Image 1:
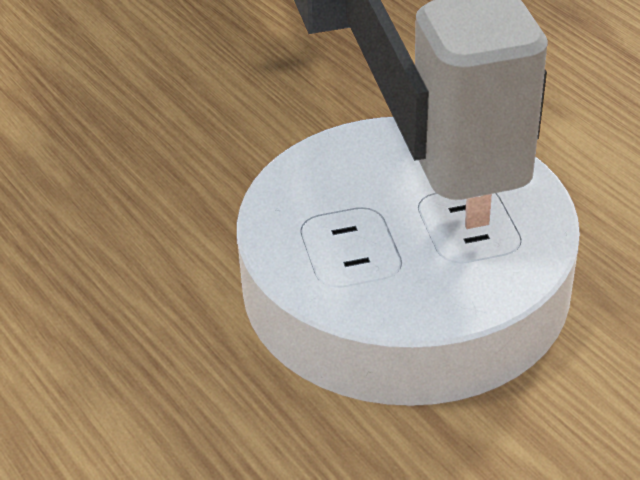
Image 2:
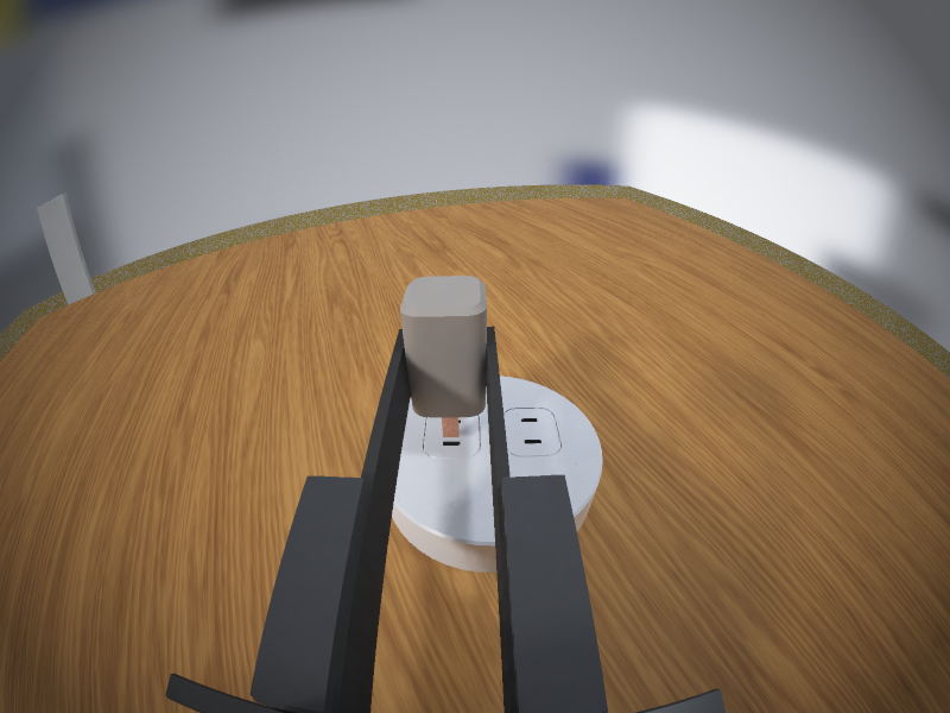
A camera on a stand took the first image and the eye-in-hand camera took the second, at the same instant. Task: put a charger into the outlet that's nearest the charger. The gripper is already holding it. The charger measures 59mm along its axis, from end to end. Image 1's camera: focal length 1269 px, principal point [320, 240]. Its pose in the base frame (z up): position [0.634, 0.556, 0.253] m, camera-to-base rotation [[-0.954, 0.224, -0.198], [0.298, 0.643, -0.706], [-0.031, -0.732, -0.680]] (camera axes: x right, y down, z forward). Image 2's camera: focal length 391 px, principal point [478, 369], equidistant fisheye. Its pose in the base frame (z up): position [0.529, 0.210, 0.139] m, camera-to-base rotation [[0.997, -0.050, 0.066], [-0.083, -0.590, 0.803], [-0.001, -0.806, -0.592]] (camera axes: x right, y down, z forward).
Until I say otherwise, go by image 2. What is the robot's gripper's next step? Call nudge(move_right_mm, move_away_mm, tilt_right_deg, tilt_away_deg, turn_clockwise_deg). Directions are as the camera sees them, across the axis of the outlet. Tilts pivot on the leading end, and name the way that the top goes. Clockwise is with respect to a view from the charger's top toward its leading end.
nudge(0.0, 0.3, 0, 0, 0)
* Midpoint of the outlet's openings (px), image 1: [468, 223]
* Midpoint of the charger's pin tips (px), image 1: [469, 211]
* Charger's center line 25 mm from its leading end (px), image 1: [473, 137]
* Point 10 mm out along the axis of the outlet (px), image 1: [470, 195]
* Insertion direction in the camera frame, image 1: [0.03, 0.73, 0.68]
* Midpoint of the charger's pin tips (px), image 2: [451, 425]
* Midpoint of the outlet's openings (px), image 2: [452, 432]
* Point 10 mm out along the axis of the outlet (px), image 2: [451, 414]
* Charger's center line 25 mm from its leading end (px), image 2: [448, 376]
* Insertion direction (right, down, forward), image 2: [0.00, 0.81, 0.59]
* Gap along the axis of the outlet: 4 mm
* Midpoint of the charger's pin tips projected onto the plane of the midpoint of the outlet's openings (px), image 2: [452, 432]
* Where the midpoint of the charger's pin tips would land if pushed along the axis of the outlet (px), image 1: [468, 222]
